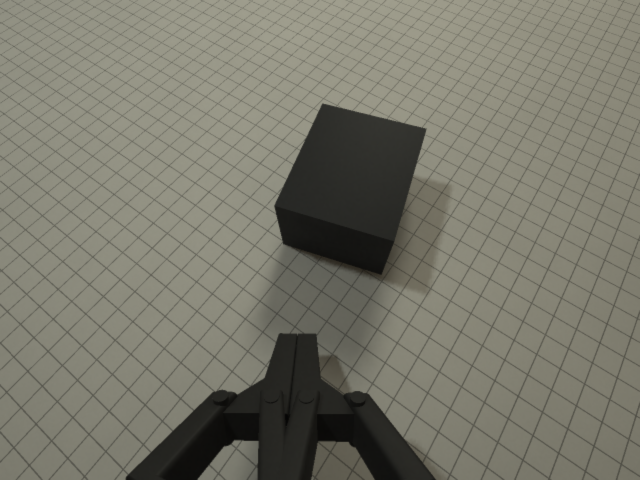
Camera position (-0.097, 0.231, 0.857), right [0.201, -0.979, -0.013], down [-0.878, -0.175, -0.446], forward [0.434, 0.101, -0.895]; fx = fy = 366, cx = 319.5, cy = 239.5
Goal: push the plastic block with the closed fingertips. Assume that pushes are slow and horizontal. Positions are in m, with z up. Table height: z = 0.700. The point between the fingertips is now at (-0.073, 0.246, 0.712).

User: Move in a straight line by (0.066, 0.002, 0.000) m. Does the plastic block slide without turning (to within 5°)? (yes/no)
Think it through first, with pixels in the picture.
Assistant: The push goes from (297, 345) to (326, 201).
In the picture, it goes mostly up.
The center of mass is at (351, 188). Projected to the push's height, it's at (351, 194).
The push's line passes left of the center of mass.
Pushing up, left of the center of mass, turns it clockwise.
Answer: no
